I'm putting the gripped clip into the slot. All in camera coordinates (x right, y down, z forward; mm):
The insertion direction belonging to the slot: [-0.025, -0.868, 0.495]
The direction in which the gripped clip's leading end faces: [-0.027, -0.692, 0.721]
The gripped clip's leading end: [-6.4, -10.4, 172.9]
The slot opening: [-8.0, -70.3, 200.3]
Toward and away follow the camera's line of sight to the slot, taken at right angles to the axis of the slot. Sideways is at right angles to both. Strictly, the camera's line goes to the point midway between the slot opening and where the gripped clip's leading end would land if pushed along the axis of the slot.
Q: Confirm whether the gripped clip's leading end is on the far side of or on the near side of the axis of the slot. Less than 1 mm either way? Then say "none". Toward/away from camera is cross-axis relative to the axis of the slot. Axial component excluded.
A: far side

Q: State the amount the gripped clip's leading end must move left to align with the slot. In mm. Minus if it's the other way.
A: 0

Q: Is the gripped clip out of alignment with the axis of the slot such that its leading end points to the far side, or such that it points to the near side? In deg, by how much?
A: far side, 16°
